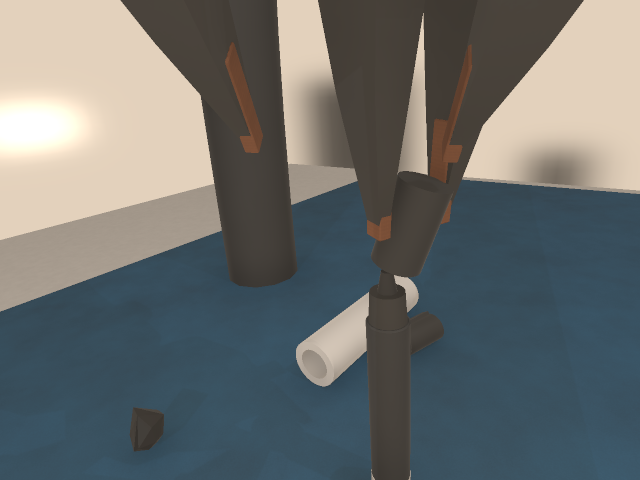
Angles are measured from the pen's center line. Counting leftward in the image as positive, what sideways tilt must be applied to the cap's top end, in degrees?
18°
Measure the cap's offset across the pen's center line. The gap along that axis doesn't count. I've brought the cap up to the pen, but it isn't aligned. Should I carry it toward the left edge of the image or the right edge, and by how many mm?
The left edge, 3.4 mm
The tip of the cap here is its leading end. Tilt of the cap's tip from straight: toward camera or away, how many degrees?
Away, 4°
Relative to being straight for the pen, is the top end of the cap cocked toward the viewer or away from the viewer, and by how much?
Toward the viewer, 4°
